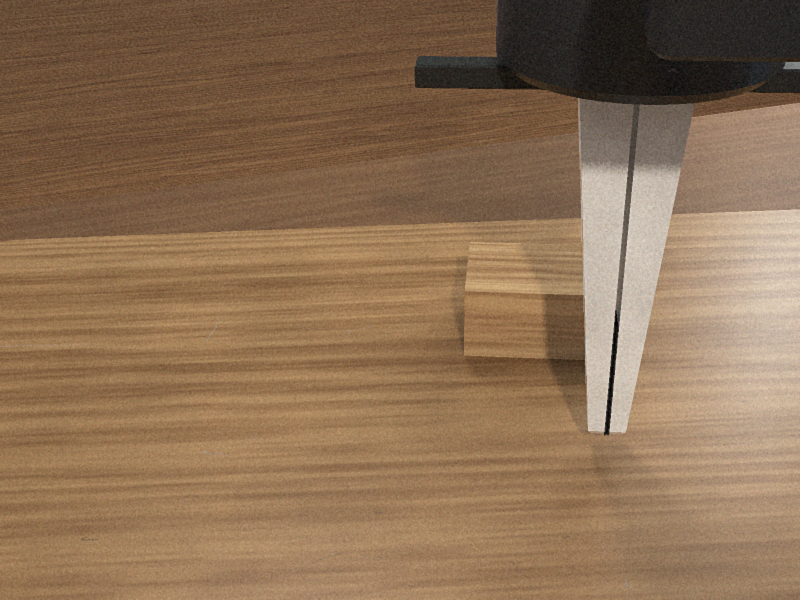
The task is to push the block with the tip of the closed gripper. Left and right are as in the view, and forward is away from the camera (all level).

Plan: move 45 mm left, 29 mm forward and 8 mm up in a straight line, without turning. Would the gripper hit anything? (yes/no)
no
